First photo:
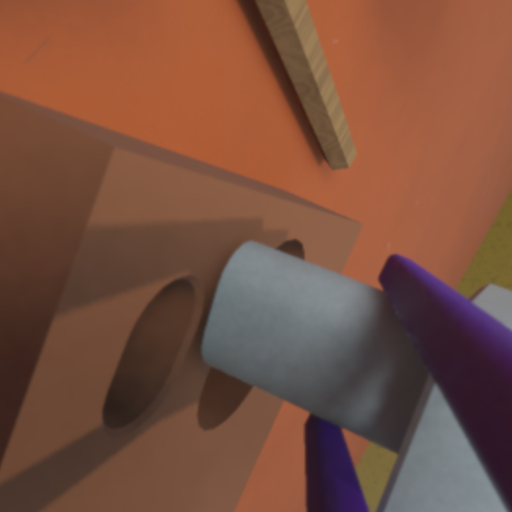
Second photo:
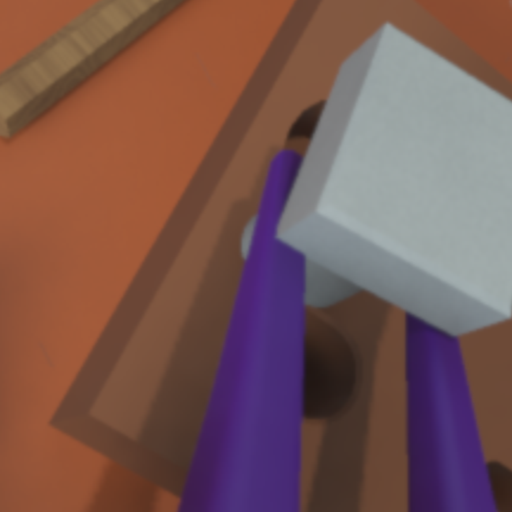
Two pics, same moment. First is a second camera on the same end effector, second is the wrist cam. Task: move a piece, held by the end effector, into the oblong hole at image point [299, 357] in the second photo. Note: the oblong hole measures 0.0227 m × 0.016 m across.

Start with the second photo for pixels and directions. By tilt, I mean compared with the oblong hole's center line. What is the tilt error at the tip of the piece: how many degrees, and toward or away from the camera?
3° away from the camera

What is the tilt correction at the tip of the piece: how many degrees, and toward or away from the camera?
3° toward the camera

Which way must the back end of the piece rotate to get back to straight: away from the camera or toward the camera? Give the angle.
Away from the camera, 3°

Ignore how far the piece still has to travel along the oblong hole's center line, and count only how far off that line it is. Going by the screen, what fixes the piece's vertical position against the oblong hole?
Bring it lower

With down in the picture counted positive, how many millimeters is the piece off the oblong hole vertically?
-15 mm

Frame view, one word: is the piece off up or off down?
up

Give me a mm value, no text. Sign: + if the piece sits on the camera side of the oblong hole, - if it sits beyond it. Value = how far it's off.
-5

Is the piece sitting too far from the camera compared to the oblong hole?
Yes

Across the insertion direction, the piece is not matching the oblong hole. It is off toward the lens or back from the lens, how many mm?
Back from the lens, 5 mm.

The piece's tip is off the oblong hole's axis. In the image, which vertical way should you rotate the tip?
Up

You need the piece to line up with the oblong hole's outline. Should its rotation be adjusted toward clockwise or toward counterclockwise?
It should be adjusted toward clockwise.

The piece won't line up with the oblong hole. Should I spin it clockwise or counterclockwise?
Spin it 5° clockwise.
